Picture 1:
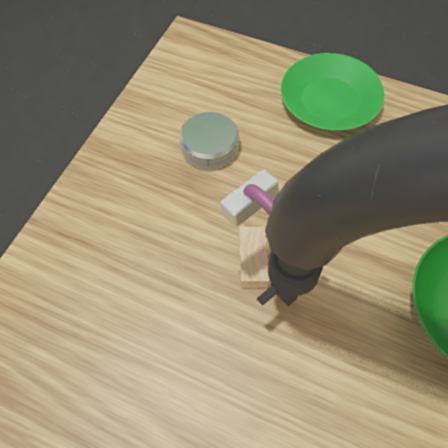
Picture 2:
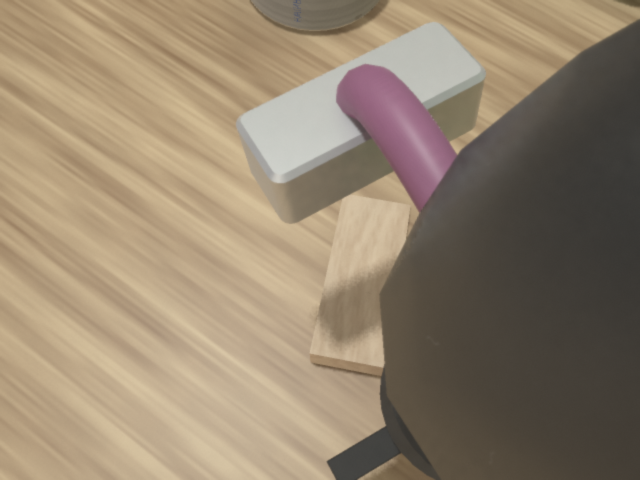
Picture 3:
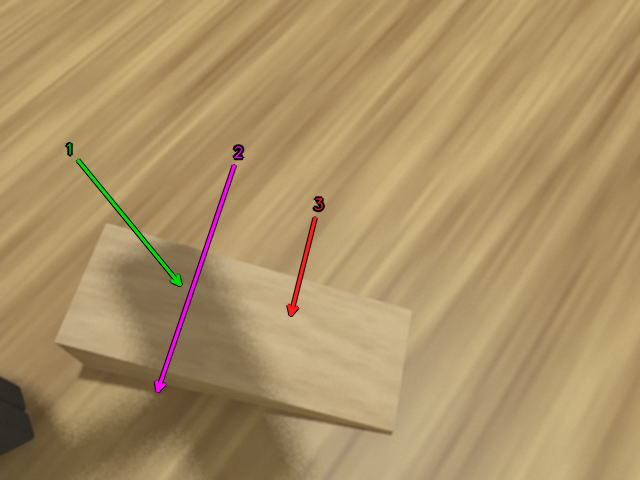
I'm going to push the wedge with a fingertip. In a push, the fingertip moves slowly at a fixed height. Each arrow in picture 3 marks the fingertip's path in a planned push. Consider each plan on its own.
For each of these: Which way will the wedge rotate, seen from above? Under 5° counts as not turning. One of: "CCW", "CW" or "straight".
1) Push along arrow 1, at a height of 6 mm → CCW
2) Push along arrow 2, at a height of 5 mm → CCW
